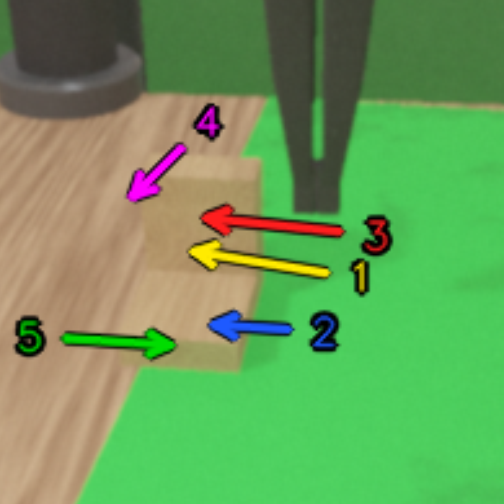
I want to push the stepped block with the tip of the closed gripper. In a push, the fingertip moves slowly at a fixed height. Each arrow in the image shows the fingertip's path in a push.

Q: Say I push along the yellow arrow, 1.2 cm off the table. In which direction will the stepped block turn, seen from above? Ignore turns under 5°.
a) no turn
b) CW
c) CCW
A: c
